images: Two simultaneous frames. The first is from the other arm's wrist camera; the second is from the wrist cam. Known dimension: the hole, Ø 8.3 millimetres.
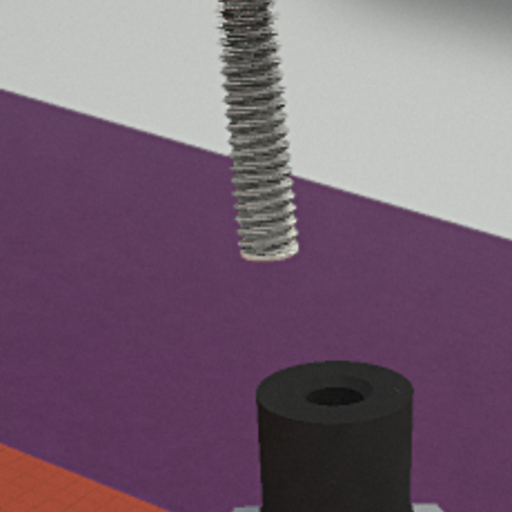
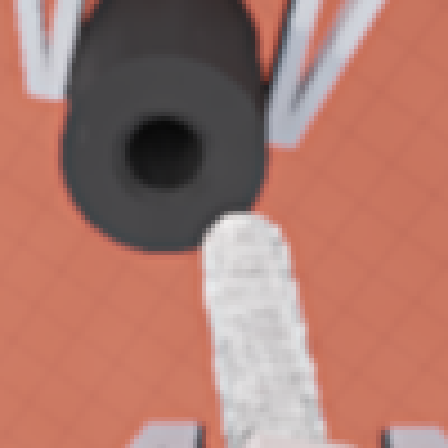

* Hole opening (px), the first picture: (334, 389)
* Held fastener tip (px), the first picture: (269, 253)
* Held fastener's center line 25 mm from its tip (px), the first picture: (249, 46)
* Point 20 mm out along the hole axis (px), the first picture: (332, 249)
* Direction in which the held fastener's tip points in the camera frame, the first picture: [0.07, 0.88, 0.48]
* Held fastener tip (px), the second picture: (244, 250)
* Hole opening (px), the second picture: (164, 158)
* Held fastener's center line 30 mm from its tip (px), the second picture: (268, 397)
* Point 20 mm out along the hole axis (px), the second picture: (159, 233)
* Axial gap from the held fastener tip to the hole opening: 1.95 cm
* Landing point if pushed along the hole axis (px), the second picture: (241, 176)
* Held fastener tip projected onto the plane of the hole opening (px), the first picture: (275, 390)
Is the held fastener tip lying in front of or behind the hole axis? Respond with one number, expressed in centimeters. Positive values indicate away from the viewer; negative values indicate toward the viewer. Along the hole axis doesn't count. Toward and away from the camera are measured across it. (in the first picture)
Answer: 0.04
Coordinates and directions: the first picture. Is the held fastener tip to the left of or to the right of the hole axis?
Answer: Left
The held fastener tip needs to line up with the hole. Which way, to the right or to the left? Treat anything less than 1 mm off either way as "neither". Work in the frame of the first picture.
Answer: Right
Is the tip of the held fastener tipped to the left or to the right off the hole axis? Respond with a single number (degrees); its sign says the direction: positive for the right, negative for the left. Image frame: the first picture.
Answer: 3
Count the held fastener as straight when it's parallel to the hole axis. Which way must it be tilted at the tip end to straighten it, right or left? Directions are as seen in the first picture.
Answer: left
